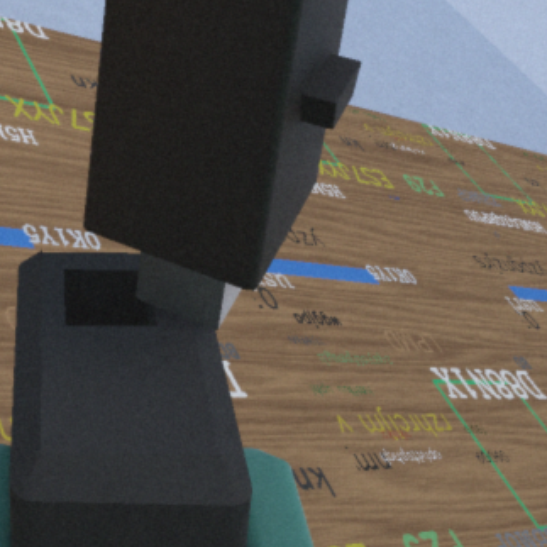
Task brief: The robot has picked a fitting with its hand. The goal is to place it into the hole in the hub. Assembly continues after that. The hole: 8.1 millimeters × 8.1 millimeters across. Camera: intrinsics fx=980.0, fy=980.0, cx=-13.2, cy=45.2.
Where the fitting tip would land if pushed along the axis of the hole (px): (191, 295)
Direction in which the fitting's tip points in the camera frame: [-0.01, 0.89, 0.45]
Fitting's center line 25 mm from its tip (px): (225, 50)

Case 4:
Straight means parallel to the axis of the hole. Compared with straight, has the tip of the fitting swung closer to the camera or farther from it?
farther

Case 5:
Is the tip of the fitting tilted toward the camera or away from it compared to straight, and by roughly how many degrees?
Away from the camera, 2°
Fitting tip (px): (191, 291)
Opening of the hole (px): (108, 296)
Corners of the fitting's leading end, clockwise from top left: (168, 253), (246, 282), (217, 332), (135, 299)
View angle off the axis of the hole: 52°

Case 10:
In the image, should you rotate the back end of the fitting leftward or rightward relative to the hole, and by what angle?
Leftward, 3°

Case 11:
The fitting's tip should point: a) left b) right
b
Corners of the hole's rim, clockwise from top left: (63, 269), (148, 270), (157, 326), (65, 325)

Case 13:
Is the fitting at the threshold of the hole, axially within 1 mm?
Yes

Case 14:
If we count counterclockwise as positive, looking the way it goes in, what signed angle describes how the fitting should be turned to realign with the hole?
29°

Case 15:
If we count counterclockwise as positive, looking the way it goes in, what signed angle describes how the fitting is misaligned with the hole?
-29°

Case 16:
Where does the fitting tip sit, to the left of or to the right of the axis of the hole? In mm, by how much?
Right, 7.6 mm

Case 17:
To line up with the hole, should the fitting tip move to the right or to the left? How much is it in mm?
Left, 7.6 mm
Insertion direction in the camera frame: [0.03, 0.91, 0.41]

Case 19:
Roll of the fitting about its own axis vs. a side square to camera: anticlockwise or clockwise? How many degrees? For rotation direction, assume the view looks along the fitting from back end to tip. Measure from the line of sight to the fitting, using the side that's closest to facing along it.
Clockwise, 16°
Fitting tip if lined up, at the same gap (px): (108, 292)
